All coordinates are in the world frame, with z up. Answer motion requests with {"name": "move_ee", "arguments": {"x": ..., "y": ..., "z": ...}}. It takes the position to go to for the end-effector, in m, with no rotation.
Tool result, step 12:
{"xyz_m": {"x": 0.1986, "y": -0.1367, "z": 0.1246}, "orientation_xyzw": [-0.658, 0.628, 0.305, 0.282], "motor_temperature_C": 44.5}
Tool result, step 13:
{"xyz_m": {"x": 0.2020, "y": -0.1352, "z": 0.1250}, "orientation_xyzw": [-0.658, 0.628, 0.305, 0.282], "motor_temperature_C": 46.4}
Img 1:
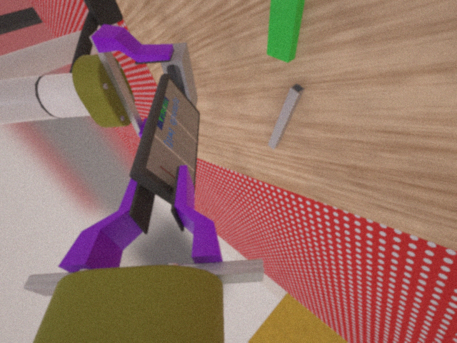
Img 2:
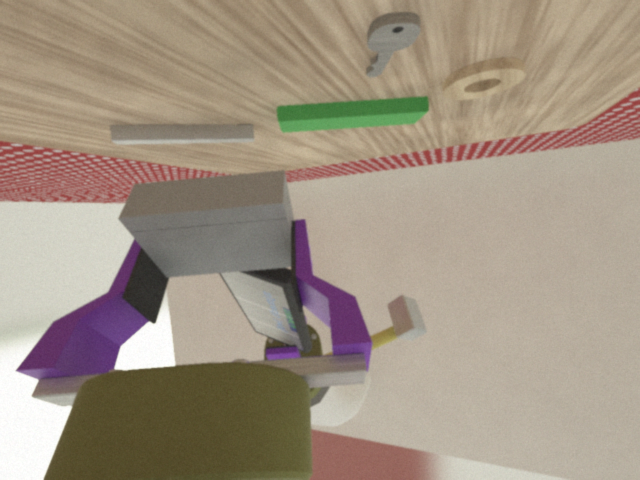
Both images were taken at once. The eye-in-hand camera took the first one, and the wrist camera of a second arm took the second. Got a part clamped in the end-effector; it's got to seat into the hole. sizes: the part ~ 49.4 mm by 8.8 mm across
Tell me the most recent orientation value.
[-0.658, 0.628, 0.305, 0.282]

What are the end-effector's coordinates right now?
{"x": 0.2020, "y": -0.1352, "z": 0.1250}
